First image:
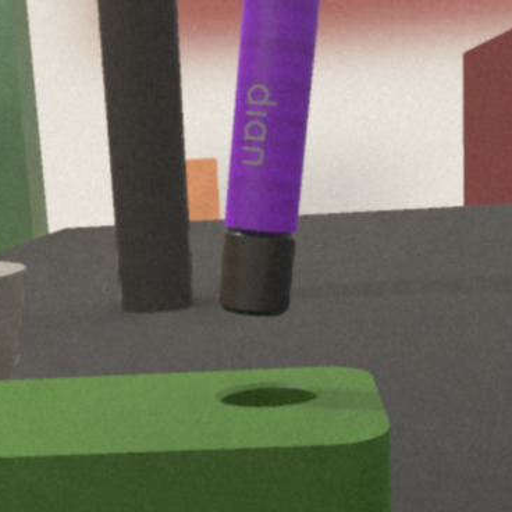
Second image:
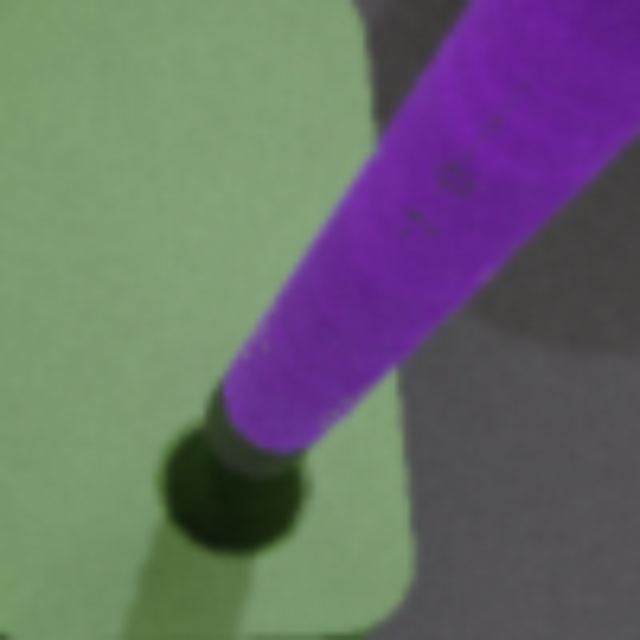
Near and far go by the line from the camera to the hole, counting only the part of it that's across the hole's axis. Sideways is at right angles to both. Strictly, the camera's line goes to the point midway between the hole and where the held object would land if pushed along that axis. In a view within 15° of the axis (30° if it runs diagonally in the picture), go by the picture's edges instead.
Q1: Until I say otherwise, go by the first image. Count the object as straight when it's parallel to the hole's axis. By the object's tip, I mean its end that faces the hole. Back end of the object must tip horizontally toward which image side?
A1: Left
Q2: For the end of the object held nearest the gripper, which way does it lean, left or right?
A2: right
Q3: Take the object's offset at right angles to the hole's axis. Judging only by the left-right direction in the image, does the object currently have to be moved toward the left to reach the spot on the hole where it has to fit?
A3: No
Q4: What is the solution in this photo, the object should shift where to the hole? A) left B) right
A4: B
